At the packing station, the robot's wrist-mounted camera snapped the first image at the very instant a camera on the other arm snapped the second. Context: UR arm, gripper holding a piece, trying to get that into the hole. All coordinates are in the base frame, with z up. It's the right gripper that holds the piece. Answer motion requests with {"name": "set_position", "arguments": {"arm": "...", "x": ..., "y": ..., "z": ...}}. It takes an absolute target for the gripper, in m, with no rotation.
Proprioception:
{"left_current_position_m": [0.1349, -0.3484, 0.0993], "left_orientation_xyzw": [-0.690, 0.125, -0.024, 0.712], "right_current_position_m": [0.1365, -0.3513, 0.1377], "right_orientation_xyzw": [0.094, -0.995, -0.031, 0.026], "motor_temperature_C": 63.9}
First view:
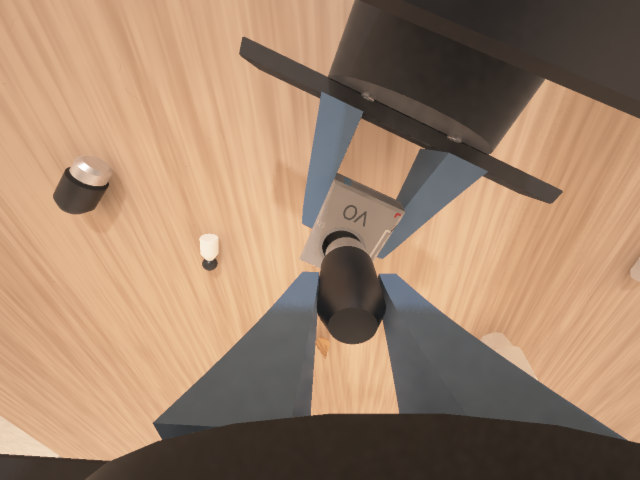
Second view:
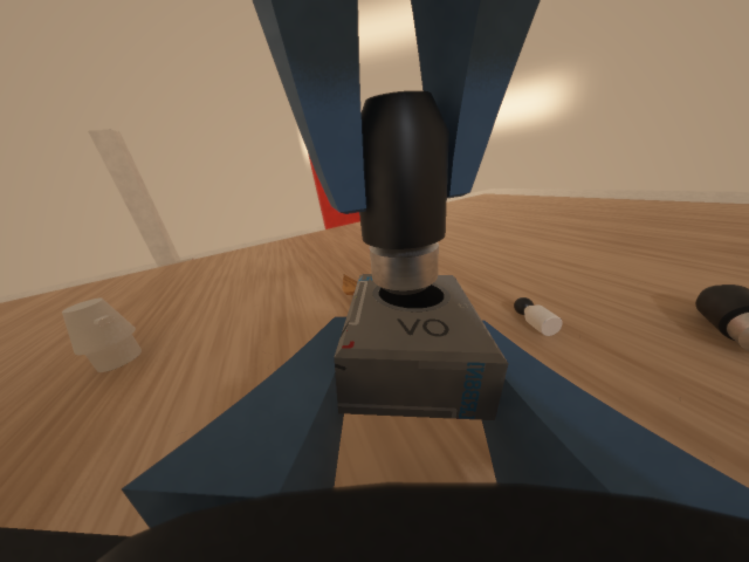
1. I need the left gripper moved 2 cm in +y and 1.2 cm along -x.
{"name": "set_position", "arguments": {"arm": "left", "x": 0.1229, "y": -0.3284, "z": 0.0993}}
